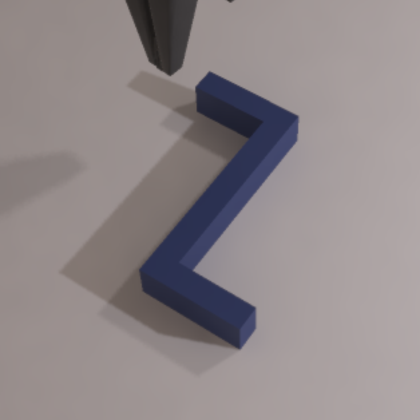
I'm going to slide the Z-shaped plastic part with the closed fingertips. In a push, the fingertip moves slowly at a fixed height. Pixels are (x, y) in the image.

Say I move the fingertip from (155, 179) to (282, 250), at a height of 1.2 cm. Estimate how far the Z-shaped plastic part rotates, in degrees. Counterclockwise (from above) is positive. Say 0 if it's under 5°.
27
